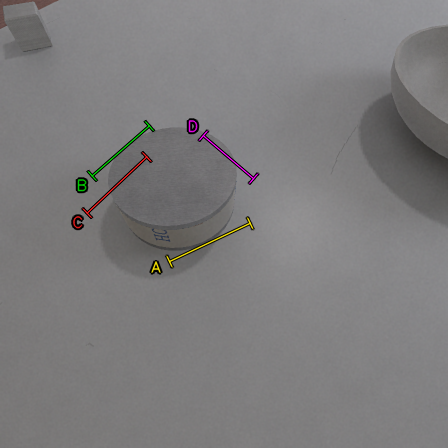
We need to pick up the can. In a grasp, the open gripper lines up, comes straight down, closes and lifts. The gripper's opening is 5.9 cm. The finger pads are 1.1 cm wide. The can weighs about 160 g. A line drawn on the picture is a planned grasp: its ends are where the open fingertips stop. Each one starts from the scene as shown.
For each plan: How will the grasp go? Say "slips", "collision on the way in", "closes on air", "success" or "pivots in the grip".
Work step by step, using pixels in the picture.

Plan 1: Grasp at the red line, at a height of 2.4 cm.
Open fingertips: (87, 213) and (146, 156)
Way in: a finger hits the can at (138, 143).
Answer: collision on the way in

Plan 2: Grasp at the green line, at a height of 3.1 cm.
Open fingertips: (92, 175) and (149, 126)
Way in: clear.
The fingers overlap it by 0.4 cm from their tips.
They meet a corner or a slope.
That's too steep for friction to hold.
Answer: slips
